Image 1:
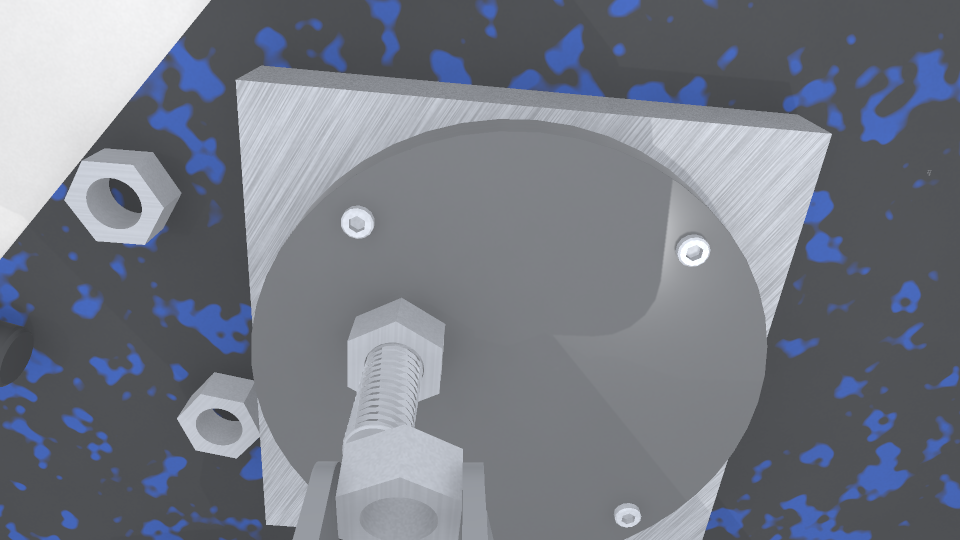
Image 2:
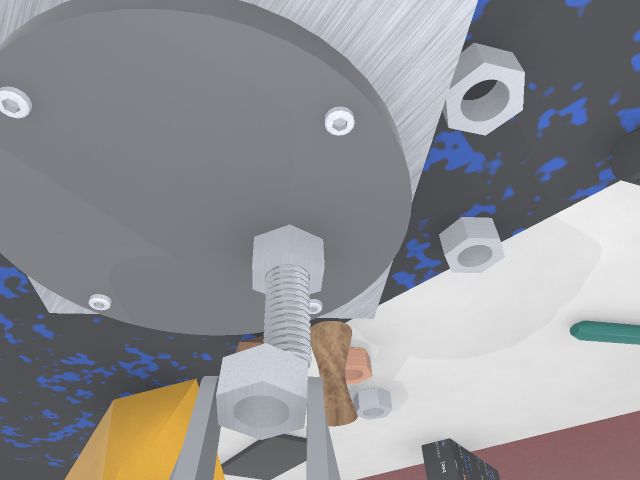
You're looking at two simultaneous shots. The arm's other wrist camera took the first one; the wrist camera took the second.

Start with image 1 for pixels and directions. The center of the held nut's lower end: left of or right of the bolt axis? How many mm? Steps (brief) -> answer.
Leading end at (403, 466), bolt at (375, 453)
Gap along the axis ≈ 2.2 mm
Pushed straight on, it lands at (405, 456)
Its miss has a component of 29.8 px right
Scale that way ≈ 5.86 px/mm
Offset = 29.8 / 5.86 = 5.1 mm
=> Right, 5.1 mm
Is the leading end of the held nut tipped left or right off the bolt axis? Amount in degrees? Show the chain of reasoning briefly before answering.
Leading end at (403, 466)
10 mm back along its center line: (399, 519)
If it were straight, that would be at (396, 511)
The difference has a component of 4.0 px right
At about 6.42 px/mm, that's 4.0 / 6.42 = 0.6 mm
Its rear end leans asin(0.6 / 10) = 3° that way, so its leading end points left
=> Left, 3°
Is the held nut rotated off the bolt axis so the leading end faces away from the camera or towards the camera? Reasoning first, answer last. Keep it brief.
If it were straight, the held nut would be seen about 43° from end-on
It's seen about 54° from end-on
Its rear end leans 54 - 43 = 11° away from the camera, so its leading end points towards the camera
=> Towards
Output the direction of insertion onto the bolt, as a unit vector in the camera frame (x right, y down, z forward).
[0.01, -0.44, 0.90]
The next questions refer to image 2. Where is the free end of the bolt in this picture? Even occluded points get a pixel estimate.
(287, 365)
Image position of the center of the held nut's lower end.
(265, 373)
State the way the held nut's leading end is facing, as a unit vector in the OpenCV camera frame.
[-0.01, -0.61, 0.80]
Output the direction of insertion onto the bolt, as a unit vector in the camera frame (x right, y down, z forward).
[-0.04, -0.75, 0.66]
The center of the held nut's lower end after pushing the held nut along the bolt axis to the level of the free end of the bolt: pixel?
(265, 364)
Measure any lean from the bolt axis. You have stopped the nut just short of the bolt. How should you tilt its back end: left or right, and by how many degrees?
Right, 2°
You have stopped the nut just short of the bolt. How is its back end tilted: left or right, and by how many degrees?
Left, 2°
